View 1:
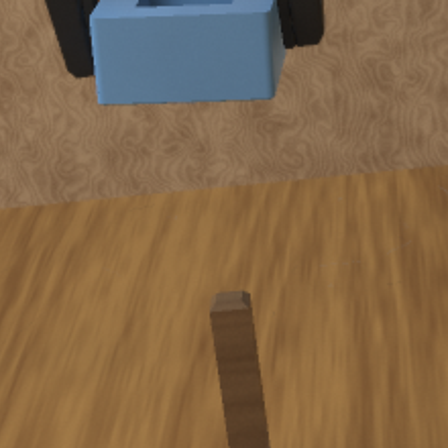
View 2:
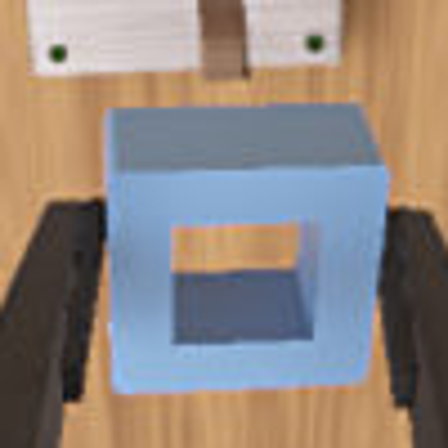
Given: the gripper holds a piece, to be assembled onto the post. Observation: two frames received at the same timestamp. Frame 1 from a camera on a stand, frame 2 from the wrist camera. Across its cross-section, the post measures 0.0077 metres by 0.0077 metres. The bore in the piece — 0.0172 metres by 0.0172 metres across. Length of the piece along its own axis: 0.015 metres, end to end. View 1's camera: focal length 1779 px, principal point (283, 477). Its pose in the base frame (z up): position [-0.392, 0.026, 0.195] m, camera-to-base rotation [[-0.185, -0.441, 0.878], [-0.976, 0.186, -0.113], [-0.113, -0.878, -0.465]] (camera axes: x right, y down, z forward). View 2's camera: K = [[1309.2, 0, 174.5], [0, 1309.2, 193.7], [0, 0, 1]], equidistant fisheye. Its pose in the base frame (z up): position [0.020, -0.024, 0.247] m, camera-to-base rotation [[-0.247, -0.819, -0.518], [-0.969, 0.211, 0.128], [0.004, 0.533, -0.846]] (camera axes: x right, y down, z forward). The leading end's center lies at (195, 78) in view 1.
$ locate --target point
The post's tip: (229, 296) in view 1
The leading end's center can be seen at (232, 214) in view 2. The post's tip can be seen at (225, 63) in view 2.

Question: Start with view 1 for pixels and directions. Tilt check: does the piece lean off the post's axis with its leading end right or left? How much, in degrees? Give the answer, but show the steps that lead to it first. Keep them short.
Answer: Leading end at (195, 78)
10 mm back along its center line: (191, 24)
If it were straight, that would be at (187, 24)
The difference has a component of 3.3 px right
At about 5.52 px/mm, that's 3.3 / 5.52 = 0.6 mm
Its back end leans asin(0.6 / 10) = 3° that way, so its leading end points left
Final answer: left, 3°

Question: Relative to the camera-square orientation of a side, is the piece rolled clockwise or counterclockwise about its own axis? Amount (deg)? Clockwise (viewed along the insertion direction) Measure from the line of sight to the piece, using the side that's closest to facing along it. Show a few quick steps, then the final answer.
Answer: Across its leading end, its midline runs from (110, 81) to (280, 75)
Square to the camera, that would run from (109, 84) to (281, 72)
So it's rolled about 7° clockwise
Final answer: clockwise, 7°

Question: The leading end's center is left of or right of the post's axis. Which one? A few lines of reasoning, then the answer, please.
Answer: Leading end at (195, 78), post at (229, 296)
Gap along the axis ≈ 43.2 mm
Pushed straight on, it lands at (225, 296)
Its miss has a component of 3.5 px left
Scale that way ≈ 5.13 px/mm
Offset = 3.5 / 5.13 = 0.7 mm
Final answer: left

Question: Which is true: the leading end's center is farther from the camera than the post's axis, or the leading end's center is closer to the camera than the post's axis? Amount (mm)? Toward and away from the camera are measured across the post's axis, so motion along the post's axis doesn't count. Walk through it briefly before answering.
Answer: View 1: leading end at (195, 78), post at (229, 296)
View 2: leading end at (232, 214), post at (225, 63)
Let g be the gap along the axis, d the offset away from view 1's camera, and s the offset to the right in view 1
s ≈ -0.7 mm
In view 1 it looks 40.3 mm out along the axis: 0.93 g + 0.37 d = 40.3
In view 2 it looks 19.0 mm out along the axis: 0.45 g - 0.89 d - 0.04 s = 19.0
Solving: g = 43.1 mm, d = 0.5 mm
Final answer: farther, 0.5 mm

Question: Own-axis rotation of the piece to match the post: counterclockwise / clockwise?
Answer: counterclockwise
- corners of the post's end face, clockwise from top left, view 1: (216, 292), (242, 290), (241, 300), (215, 302)
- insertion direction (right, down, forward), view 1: [0.11, 0.88, 0.47]
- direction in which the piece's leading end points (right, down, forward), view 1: [0.05, 0.88, 0.47]
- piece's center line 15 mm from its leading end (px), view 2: (245, 283)
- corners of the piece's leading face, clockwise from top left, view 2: (104, 107), (364, 100), (345, 309), (110, 318)
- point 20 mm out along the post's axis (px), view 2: (230, 126)
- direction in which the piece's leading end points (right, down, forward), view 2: [-0.06, -0.53, 0.85]
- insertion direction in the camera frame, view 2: [0.00, -0.53, 0.85]
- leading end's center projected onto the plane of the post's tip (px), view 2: (220, 61)
